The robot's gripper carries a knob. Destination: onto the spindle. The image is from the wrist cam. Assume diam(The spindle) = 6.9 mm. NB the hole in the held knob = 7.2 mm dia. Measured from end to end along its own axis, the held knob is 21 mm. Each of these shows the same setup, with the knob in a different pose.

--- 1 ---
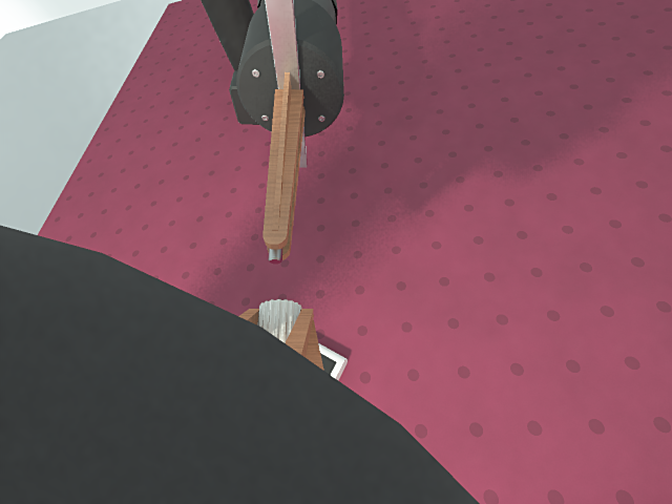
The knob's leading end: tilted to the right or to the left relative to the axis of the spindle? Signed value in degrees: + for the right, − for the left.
-1
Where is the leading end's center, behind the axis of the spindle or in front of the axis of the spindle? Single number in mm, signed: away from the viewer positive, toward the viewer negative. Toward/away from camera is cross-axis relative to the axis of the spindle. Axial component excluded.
-7
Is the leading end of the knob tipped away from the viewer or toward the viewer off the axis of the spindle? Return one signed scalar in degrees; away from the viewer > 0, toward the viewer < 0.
+1
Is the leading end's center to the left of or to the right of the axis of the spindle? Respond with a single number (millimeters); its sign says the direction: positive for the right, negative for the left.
+4
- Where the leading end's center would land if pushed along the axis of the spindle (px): (284, 256)
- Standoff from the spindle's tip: 26 mm

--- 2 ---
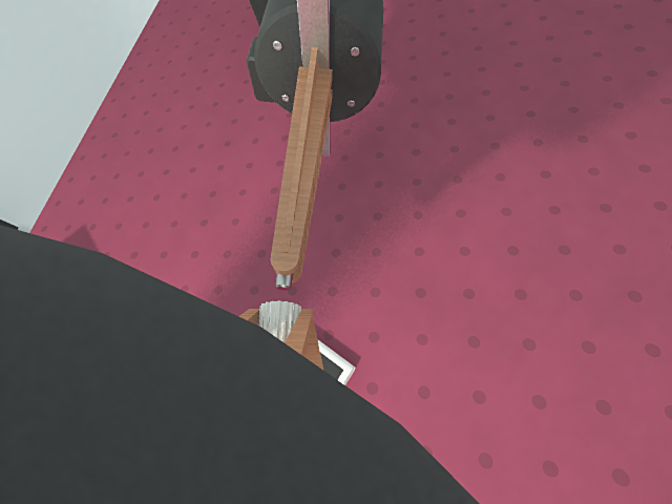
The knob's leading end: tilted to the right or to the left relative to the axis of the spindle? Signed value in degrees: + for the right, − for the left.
-4
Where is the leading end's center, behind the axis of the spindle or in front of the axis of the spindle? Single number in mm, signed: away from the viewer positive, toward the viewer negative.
+7
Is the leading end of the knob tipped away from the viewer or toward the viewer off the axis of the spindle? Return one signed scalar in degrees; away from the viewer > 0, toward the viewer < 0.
+6
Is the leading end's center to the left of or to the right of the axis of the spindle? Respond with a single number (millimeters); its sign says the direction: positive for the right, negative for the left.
+1
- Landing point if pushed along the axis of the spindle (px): (283, 293)
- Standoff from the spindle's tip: 7 mm

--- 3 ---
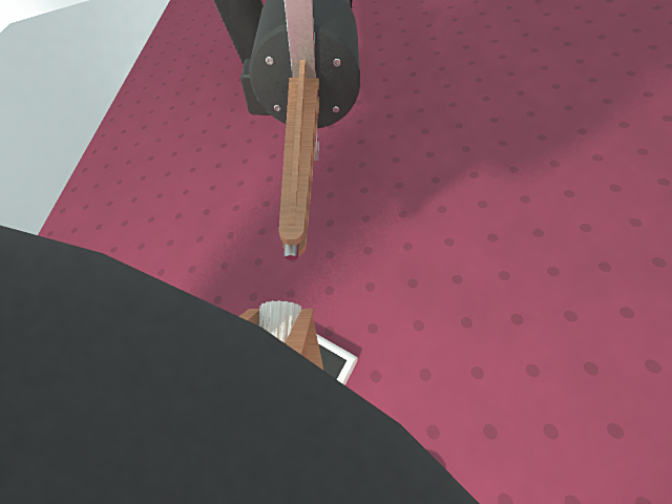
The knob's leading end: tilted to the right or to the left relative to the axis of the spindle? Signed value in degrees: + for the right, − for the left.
0
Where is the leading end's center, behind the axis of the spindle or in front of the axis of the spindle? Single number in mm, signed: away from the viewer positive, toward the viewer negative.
+1
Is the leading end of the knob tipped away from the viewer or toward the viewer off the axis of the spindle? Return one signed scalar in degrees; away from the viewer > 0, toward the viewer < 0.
0
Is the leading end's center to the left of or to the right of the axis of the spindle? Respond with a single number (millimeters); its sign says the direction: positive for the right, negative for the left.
-2
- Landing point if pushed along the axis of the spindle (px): (285, 258)
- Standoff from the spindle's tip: 24 mm
